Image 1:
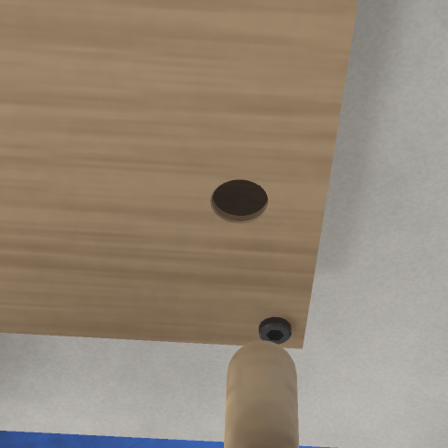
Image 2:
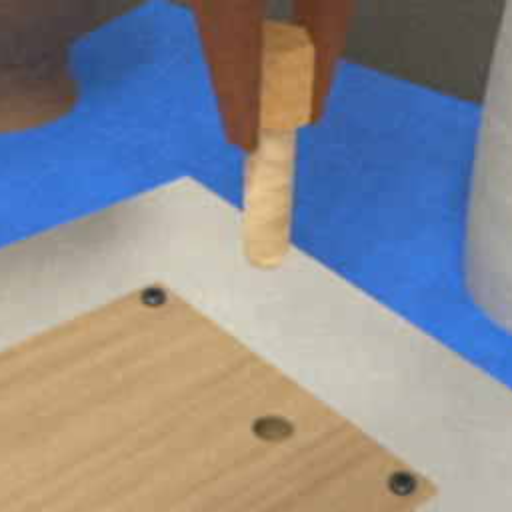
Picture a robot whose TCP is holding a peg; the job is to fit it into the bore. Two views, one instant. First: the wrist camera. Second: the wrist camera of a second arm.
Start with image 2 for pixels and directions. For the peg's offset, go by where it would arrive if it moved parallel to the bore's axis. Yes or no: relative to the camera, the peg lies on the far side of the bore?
Yes
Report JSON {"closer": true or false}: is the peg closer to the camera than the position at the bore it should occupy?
{"closer": false}
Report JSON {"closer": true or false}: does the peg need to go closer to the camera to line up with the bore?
{"closer": true}
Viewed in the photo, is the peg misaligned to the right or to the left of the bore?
Left
